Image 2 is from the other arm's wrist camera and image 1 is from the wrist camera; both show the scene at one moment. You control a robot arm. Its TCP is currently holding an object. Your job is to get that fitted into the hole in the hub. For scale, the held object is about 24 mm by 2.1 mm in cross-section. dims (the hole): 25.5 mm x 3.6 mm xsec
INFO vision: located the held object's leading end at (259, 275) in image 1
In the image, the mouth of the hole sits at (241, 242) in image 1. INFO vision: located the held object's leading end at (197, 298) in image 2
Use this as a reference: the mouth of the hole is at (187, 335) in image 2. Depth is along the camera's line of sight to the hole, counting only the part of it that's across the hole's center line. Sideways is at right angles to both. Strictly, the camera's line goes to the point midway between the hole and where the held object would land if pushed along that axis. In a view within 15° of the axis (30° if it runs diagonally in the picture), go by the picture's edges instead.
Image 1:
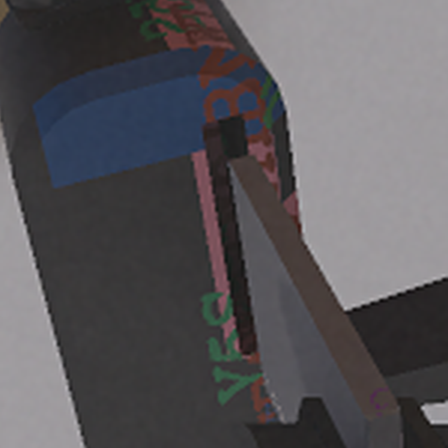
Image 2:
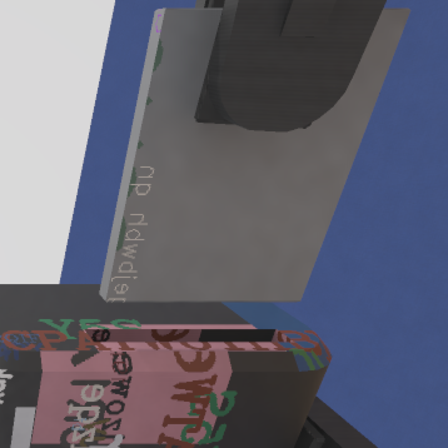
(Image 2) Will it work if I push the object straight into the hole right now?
Yes. It's lined up and straight, so guide it straight in.

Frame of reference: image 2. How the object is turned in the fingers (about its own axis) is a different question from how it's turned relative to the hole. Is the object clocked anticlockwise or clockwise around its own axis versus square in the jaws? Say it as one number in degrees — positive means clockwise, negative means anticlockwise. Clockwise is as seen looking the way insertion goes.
-17
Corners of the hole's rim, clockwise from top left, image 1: (200, 124), (243, 113), (278, 348), (240, 356)
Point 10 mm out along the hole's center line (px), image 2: (207, 263)
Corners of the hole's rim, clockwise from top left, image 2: (83, 328), (276, 328), (295, 342), (93, 342)
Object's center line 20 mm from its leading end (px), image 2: (245, 133)
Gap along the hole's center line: 5 mm
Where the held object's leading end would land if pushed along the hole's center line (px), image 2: (187, 335)
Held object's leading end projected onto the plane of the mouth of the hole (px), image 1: (242, 242)
